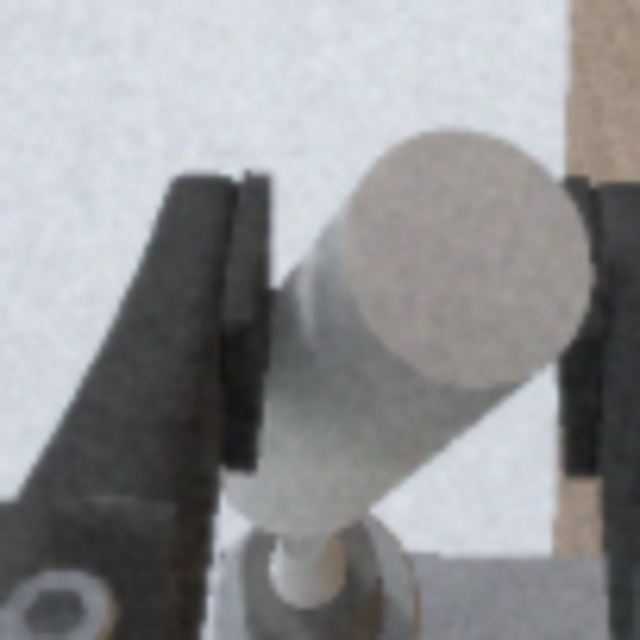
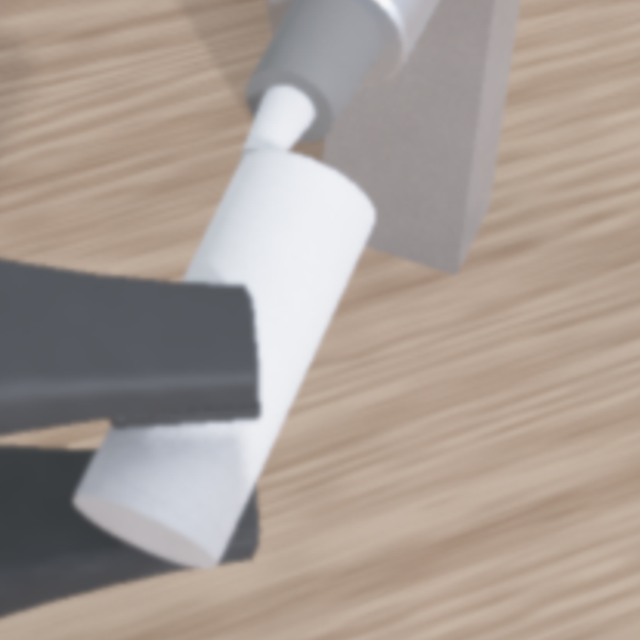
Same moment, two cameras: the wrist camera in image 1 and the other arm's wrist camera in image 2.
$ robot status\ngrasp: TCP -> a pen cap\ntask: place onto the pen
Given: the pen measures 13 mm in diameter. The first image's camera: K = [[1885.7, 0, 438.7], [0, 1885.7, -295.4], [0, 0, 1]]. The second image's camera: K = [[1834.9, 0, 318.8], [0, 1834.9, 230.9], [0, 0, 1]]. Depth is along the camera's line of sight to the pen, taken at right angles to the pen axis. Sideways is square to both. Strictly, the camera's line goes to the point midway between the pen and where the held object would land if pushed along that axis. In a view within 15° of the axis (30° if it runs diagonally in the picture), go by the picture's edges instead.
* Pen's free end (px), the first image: (304, 536)
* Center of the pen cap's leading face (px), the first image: (298, 429)
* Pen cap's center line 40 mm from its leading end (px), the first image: (447, 275)
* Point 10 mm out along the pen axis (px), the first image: (299, 503)
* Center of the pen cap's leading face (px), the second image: (308, 189)
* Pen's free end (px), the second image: (256, 160)
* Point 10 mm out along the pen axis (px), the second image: (222, 217)
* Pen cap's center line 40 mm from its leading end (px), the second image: (163, 494)
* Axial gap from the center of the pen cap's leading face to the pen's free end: 2.5 mm
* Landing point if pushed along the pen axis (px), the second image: (316, 175)
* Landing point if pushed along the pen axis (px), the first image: (300, 438)
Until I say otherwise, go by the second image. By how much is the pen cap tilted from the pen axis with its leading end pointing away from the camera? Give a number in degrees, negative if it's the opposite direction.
-16
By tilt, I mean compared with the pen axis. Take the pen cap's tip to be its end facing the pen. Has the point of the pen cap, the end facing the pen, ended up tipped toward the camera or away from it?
Toward the camera
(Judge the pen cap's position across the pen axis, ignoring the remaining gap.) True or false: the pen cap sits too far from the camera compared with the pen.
False
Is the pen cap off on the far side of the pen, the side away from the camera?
No
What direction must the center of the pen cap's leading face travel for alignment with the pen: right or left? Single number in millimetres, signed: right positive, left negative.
-7.1
